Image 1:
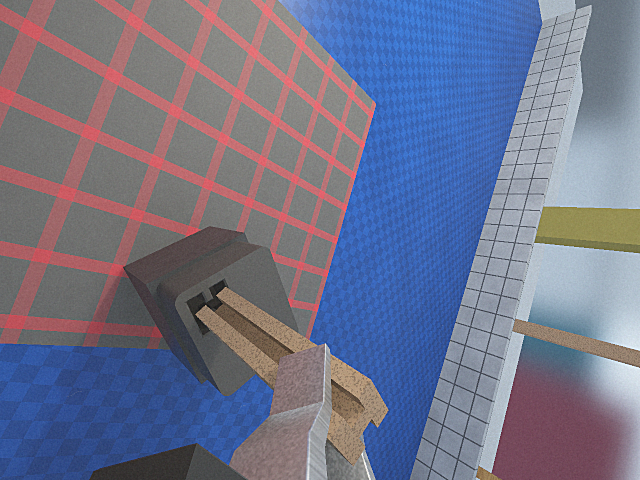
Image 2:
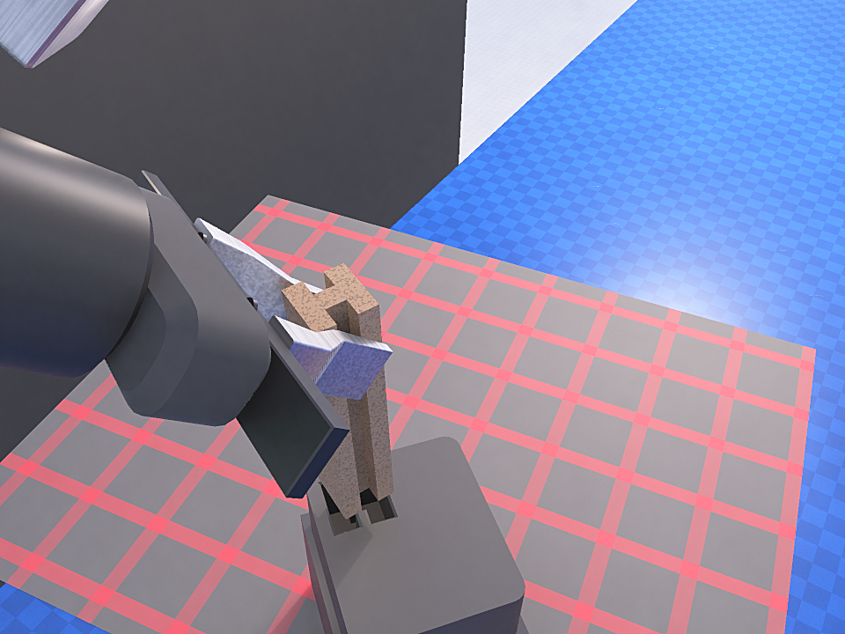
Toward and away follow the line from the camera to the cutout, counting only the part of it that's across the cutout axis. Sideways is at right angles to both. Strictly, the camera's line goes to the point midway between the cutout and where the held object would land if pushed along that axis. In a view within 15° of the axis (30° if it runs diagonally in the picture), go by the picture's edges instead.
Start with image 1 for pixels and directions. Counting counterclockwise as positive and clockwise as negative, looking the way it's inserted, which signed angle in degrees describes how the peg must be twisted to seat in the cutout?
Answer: -14°

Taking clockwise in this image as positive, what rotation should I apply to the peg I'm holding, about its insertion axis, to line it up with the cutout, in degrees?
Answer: +14°

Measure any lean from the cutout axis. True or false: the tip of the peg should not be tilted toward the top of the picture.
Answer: True

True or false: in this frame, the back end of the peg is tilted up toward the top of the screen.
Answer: False
